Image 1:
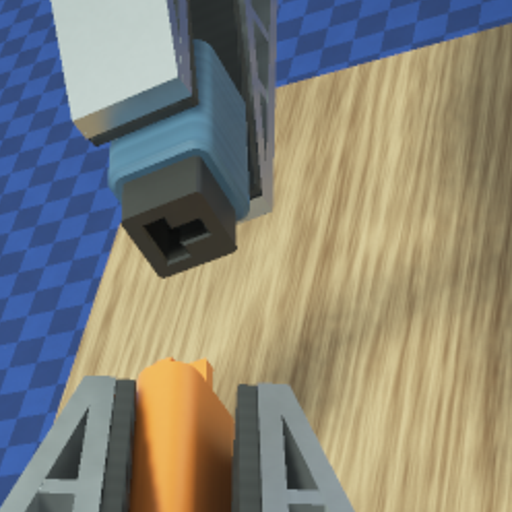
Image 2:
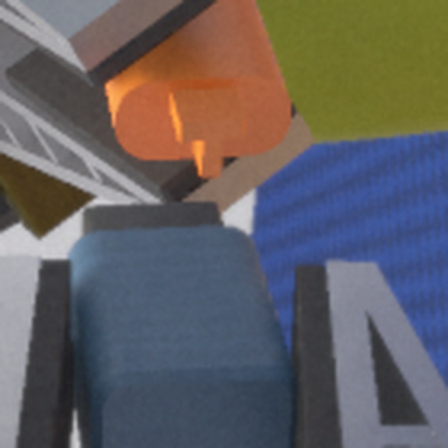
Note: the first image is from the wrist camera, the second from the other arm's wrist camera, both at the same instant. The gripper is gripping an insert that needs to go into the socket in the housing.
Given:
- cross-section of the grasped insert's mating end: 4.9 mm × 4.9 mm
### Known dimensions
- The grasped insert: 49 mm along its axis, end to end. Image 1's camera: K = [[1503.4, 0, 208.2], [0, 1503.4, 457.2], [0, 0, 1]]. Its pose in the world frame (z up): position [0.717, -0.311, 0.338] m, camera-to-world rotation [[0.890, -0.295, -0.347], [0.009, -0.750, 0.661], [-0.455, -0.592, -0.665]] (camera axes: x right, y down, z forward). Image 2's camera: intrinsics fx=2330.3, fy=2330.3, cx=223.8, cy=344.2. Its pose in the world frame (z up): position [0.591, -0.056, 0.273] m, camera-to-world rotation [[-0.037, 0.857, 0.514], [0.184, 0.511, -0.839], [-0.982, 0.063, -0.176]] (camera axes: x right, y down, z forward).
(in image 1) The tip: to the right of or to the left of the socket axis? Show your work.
Tip at (188, 368), socket at (179, 236)
Gap along the axis ≈ 12.8 mm
Pushed straight in, it lands at (188, 279)
Its miss has a component of 8.5 px right
Scale that way ≈ 9.53 px/mm
Offset = 8.5 / 9.53 = 0.9 mm
Final answer: Right
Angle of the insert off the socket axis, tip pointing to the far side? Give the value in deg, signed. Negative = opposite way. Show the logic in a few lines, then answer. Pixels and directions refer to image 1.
If it were straight, the insert would be seen about 47° from end-on
It's seen about 49° from end-on
Its back end leans 49 - 47 = 2° to the far side, so its tip points to the near side
Final answer: -2
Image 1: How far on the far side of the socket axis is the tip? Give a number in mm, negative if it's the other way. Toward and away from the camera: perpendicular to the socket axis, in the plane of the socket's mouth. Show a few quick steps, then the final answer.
Image 1: tip at (188, 368), socket at (179, 236)
Image 2: tip at (212, 149), socket at (150, 264)
Let g be the gap along the axis, d the offset away from image 1's camera, and s the offset to the right in image 1
s ≈ 0.9 mm
In image 1 it looks 13.2 mm out along the axis: 0.68 g + 0.74 d = 13.2
In image 2 it looks 6.2 mm across the axis (right is positive): 0.97 d + 0.26 s = 6.2
Solving: g = 12.7 mm, d = 6.2 mm
Final answer: 6.2
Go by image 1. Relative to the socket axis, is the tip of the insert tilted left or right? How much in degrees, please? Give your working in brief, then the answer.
Tip at (188, 368)
10 mm back along its center line: (185, 445)
If it were straight, that would be at (188, 444)
The difference has a component of 3.6 px left
At about 10.3 px/mm, that's 3.6 / 10.3 = 0.3 mm
Its back end leans asin(0.3 / 10) = 2° that way, so its tip points right
Final answer: 2° right
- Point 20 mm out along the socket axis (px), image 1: (179, 380)
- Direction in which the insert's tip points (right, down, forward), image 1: [0.02, -0.79, 0.62]
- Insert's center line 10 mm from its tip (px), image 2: (194, 86)
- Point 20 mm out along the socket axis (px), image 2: (119, 134)
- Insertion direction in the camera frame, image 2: [0.14, 0.51, -0.85]
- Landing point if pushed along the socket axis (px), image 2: (238, 233)
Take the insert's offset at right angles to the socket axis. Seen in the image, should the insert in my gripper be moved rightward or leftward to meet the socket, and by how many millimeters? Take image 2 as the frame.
Leftward, 6.2 mm
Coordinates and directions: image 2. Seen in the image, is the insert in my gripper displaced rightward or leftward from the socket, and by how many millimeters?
Rightward, 6.2 mm
